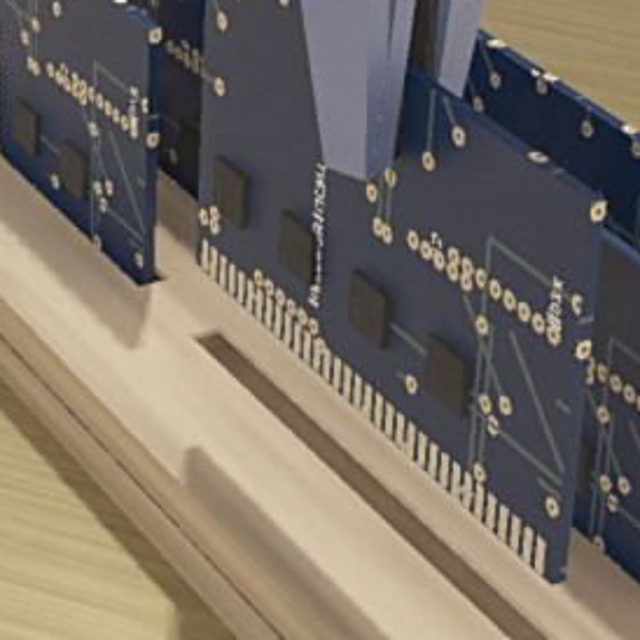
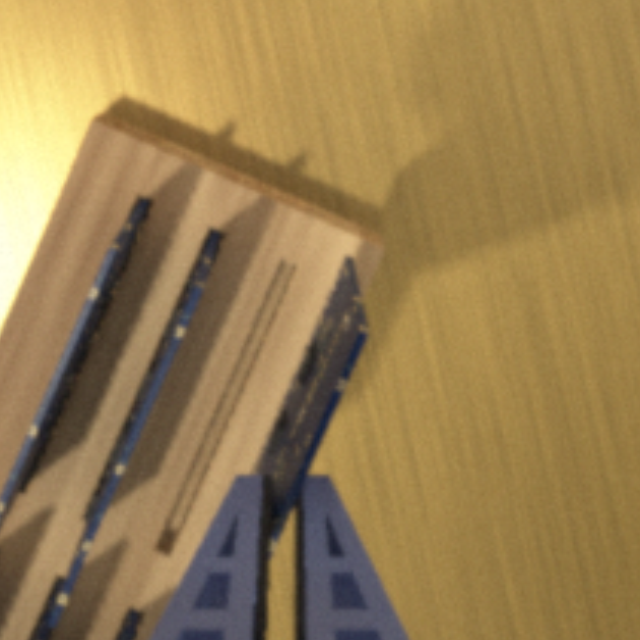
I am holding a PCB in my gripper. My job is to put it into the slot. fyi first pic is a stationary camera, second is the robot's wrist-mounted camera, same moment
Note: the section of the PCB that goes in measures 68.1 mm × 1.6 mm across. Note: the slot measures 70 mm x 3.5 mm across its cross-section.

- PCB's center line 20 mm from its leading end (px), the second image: (279, 464)
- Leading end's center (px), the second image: (281, 411)
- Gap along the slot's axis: 17.7 mm
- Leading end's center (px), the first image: (363, 409)
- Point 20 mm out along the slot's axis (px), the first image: (371, 317)
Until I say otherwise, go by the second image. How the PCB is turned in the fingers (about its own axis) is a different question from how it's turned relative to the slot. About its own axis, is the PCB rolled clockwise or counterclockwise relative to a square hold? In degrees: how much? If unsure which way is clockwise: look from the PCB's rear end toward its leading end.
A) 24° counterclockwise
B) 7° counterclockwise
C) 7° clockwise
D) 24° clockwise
D
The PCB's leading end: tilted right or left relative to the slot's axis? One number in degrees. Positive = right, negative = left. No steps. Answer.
0
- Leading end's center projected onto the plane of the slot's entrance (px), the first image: (354, 554)
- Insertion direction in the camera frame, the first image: [-0.05, 0.91, 0.41]
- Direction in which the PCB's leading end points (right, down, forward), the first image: [-0.06, 0.91, 0.41]
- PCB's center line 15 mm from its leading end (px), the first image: (371, 279)
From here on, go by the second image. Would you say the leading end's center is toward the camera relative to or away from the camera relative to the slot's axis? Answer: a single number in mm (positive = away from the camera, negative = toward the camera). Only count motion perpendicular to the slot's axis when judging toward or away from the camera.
-8.8
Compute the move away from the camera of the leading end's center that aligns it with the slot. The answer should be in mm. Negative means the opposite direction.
8.8
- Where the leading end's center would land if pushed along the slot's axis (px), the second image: (282, 373)
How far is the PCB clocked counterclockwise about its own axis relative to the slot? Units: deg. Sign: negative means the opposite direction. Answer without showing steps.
0
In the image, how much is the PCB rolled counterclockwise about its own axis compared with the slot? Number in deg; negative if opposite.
0
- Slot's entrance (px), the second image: (225, 408)
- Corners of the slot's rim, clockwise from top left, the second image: (282, 259), (296, 265), (169, 556), (154, 550)
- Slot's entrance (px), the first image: (361, 477)
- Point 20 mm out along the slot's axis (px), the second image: (218, 455)
